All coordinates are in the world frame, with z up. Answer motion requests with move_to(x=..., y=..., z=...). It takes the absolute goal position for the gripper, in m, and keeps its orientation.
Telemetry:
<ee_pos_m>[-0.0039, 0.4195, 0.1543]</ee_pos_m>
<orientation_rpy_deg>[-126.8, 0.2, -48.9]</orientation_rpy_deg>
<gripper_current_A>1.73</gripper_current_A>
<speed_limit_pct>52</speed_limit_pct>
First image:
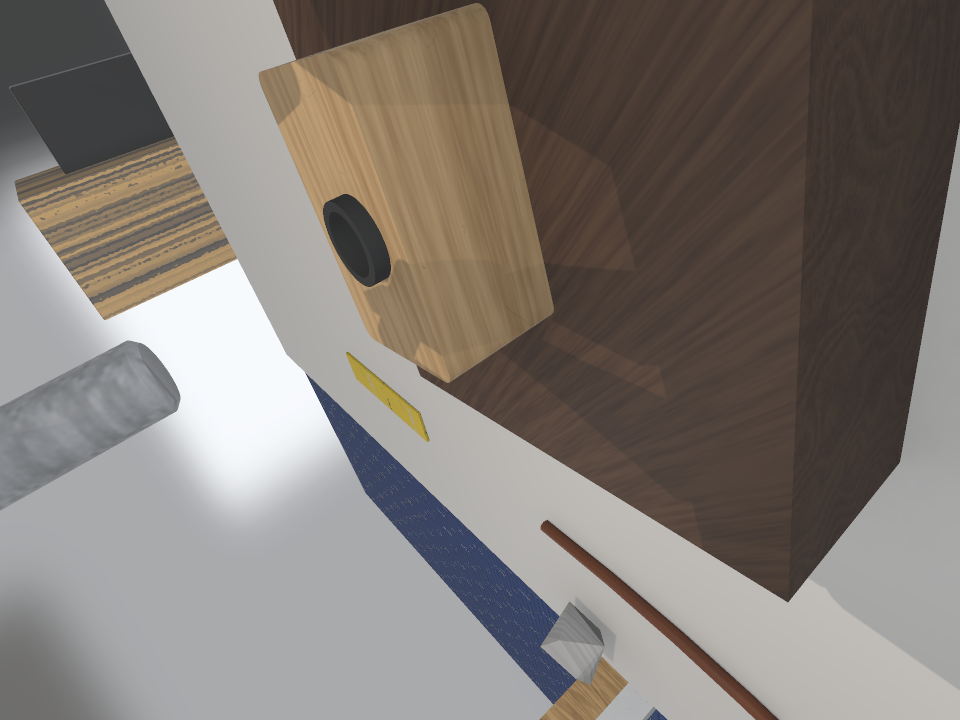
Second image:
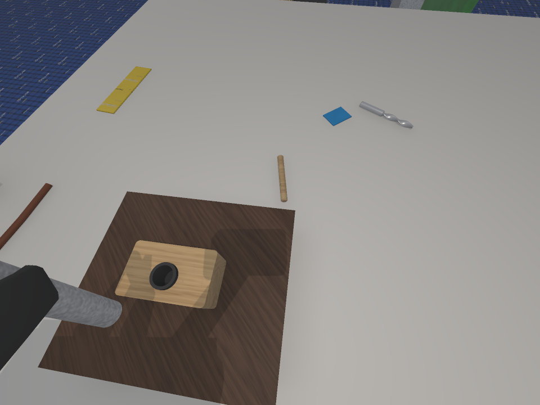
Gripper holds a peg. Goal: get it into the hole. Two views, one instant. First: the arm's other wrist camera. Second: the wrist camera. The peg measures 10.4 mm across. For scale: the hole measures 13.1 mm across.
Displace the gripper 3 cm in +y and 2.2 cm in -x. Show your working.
Now at [-0.0039, 0.4195, 0.1543]
Move by [-0.0220, 0.0300, 0.0000]
x: -0.0039 - 0.0220 = -0.0259
y: 0.4195 + 0.0300 = 0.4495
z: 0.1543 + 0.0000 = 0.1543
So: move_to(x=-0.0259, y=0.4495, z=0.1543)
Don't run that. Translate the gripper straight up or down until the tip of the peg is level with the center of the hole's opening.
move_to(x=-0.0039, y=0.4195, z=0.1174)
